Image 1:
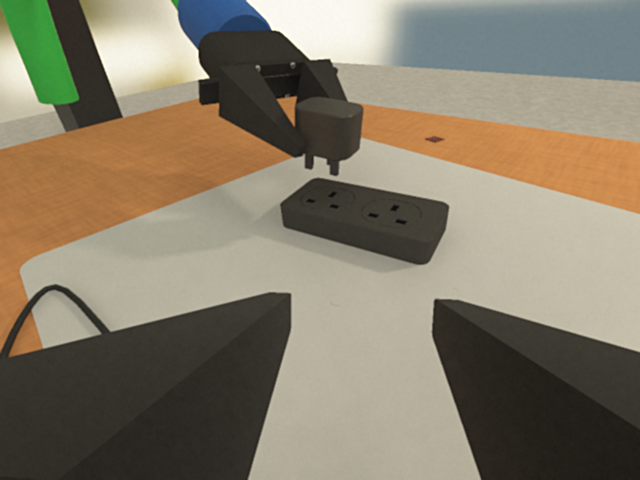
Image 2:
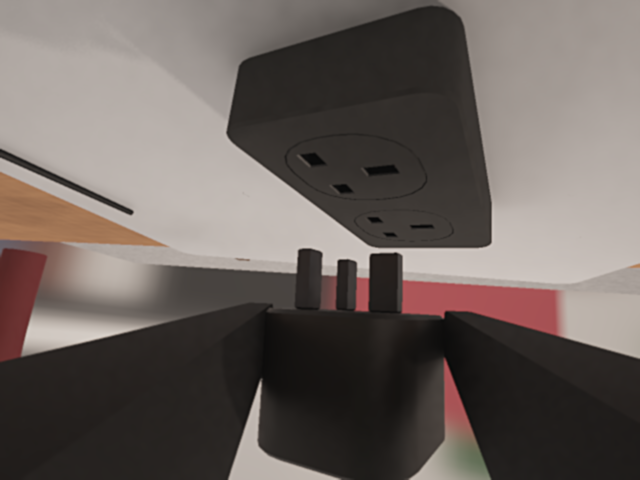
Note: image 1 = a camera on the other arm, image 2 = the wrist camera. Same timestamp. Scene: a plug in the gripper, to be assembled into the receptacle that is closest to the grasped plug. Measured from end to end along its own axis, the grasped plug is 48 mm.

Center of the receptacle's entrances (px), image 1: (327, 198)
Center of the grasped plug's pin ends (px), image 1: (326, 167)
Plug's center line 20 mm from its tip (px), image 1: (327, 143)
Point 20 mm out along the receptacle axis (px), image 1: (326, 176)
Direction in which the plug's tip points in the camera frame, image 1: [-0.04, 0.81, 0.58]
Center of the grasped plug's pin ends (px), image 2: (360, 254)
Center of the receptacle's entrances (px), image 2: (356, 173)
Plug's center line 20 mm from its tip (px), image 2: (358, 327)
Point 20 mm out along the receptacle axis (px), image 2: (350, 236)
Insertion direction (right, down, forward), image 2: [0.11, -0.96, 0.24]
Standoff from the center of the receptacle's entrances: 25.7 mm
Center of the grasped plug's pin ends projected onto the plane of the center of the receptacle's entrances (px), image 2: (367, 169)
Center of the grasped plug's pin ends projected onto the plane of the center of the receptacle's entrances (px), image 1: (328, 195)
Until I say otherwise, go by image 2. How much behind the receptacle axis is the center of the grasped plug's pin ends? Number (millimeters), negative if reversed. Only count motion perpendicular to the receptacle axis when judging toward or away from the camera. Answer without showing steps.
-3.3
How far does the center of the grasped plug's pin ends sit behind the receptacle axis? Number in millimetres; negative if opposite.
-3.3
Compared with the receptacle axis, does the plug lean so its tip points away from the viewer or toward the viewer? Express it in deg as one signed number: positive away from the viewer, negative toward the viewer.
-4.6
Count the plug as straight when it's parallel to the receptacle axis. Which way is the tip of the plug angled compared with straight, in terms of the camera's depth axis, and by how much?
Toward the camera, 4.6°
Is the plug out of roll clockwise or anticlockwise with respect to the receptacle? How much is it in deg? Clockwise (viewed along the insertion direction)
3.6° anticlockwise
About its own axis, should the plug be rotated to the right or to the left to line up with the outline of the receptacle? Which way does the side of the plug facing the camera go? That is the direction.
Right
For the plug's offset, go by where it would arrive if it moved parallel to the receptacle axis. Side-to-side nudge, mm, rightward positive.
-3.2 mm
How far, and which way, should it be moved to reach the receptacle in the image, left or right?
3.2 mm left
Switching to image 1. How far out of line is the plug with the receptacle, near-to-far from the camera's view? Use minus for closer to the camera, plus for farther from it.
+4.6 mm
